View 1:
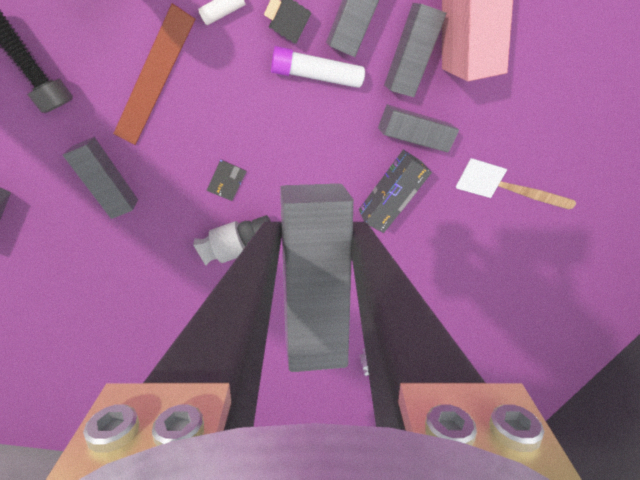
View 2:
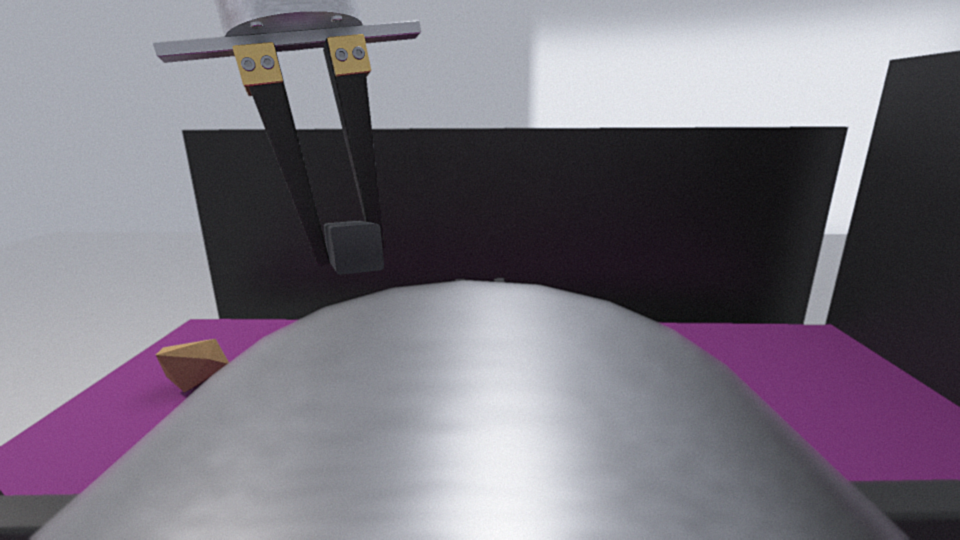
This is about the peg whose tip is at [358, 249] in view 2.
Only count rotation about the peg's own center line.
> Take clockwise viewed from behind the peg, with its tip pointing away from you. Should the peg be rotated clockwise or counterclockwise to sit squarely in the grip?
Clockwise
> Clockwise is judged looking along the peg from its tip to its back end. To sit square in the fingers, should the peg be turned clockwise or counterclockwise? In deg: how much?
Counterclockwise, 7.3 degrees
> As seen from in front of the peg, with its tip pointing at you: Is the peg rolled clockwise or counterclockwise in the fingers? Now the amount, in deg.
Clockwise, 7.3 degrees
